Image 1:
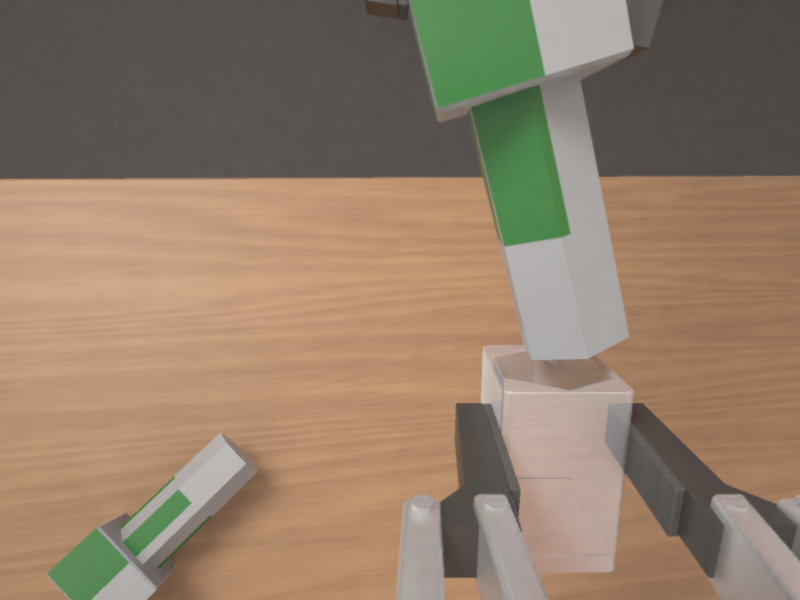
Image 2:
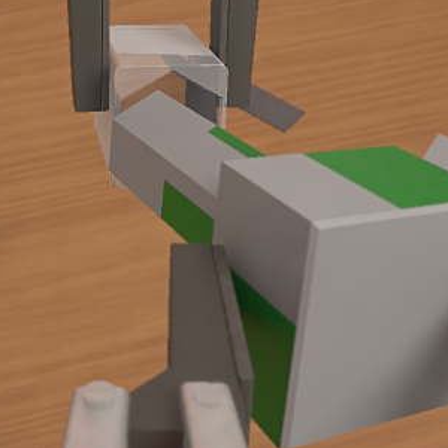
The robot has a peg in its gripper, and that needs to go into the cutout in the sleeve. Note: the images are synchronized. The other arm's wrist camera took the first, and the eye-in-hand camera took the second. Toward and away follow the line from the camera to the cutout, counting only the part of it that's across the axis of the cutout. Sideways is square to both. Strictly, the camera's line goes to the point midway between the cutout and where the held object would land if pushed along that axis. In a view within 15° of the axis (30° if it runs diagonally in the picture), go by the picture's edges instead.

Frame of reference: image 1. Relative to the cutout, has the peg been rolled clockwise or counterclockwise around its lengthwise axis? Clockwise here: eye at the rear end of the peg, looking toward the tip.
Clockwise
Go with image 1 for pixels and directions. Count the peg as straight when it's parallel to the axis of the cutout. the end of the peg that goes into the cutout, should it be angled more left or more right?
left
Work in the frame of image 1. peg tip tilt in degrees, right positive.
15.0
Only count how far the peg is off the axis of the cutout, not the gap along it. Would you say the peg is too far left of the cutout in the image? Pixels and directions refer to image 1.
No
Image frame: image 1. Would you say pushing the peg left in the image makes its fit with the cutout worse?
No
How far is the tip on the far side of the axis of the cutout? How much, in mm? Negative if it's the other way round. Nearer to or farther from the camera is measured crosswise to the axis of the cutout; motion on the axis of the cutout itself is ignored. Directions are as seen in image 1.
3
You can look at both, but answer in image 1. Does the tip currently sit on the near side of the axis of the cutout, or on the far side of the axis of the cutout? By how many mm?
Far side, 3 mm
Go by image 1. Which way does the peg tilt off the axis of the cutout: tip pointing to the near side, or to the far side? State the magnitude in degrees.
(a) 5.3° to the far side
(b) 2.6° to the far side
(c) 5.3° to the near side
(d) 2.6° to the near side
a
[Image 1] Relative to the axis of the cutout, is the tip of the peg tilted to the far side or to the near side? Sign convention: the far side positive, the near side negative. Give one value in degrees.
5.3
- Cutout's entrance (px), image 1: [550, 365]
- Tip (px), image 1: [572, 339]
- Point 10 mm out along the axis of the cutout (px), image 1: [552, 333]
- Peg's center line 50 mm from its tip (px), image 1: [536, 171]
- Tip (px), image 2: [153, 141]
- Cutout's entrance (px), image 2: [170, 127]
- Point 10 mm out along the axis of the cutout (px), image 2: [176, 139]
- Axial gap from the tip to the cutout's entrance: 8 mm
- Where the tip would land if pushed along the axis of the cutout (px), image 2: [148, 132]
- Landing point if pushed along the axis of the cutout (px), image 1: [570, 364]
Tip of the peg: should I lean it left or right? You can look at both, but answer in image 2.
Right.
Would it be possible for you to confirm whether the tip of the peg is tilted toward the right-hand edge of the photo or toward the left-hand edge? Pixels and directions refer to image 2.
It is tilted toward the left-hand edge.
